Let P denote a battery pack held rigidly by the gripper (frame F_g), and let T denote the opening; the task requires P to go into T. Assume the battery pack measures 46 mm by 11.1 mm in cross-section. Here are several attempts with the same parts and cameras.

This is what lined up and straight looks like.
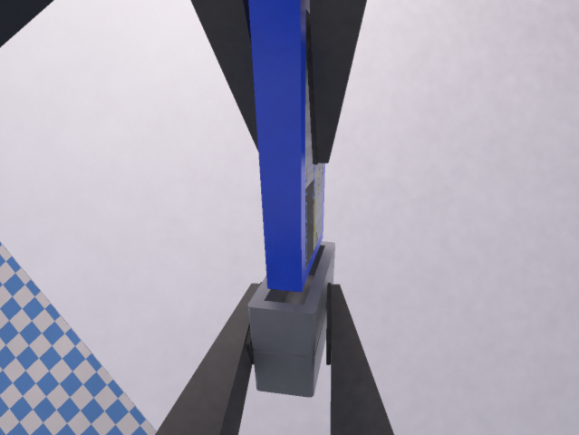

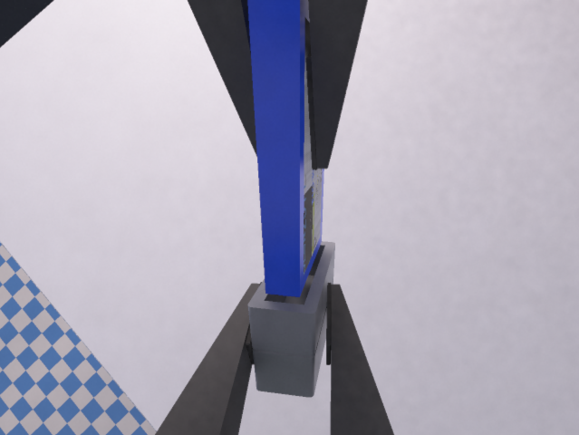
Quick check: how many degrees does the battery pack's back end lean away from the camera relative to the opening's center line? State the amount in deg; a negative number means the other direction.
0

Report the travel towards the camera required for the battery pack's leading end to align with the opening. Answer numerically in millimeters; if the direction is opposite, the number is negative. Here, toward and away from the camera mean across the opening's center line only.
-0.6

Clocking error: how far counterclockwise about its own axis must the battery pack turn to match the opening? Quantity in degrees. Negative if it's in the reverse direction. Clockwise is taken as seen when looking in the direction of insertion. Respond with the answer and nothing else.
0

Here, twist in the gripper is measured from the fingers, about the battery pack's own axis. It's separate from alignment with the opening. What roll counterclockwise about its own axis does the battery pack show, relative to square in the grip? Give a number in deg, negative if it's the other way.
0

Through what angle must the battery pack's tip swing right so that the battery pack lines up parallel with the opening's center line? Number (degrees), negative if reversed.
0
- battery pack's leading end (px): [298, 264]
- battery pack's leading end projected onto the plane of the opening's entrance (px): [298, 268]
